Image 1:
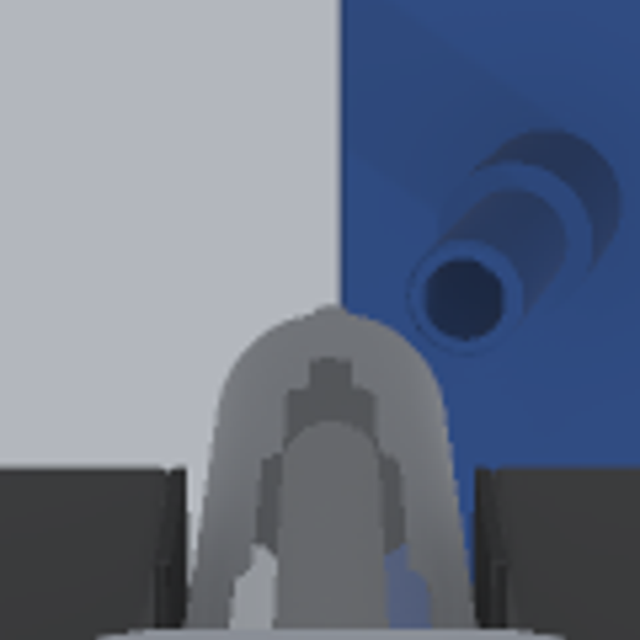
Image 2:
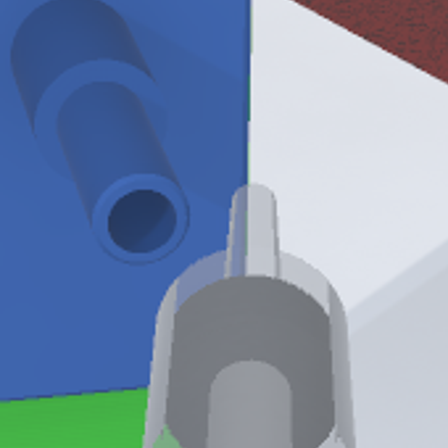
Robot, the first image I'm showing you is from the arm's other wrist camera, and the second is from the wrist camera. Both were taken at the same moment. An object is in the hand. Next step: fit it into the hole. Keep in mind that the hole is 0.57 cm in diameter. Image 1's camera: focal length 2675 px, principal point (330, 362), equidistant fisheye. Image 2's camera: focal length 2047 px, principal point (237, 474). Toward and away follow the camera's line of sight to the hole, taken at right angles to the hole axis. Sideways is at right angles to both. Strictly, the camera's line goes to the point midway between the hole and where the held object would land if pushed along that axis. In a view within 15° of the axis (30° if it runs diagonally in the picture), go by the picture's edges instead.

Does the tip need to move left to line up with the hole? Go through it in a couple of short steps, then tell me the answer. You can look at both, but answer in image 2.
Tip at (254, 204), hole at (142, 221)
Gap along the axis ≈ 2.8 mm
Pushed straight in, it lands at (246, 190)
Its miss has a component of 107.8 px right
Scale that way ≈ 12.21 px/mm
Offset = 107.8 / 12.21 = 8.8 mm
Answer: yes
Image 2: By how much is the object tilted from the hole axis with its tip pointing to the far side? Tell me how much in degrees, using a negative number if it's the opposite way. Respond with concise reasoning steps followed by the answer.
Tip at (254, 204)
30 mm back along its center line: (250, 380)
If it were straight, that would be at (350, 383)
The difference has a component of 39.1 px to the near side
At about 12.27 px/mm, that's 39.1 / 12.27 = 3.2 mm
Its back end leans asin(3.2 / 30) = 6° that way, so its tip points to the far side
Answer: 6
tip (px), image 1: (330, 330)
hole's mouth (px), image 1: (463, 299)
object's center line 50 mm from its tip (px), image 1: (330, 570)
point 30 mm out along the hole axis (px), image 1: (370, 406)
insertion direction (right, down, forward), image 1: [0.23, -0.23, 0.95]
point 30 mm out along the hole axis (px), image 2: (217, 401)
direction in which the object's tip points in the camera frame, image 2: [0.01, -0.52, 0.86]
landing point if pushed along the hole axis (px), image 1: (339, 322)
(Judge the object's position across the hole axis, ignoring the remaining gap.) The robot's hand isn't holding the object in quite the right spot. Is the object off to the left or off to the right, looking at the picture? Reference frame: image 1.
It's off to the left.
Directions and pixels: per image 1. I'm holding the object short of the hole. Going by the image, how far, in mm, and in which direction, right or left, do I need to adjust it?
8.7 mm, right
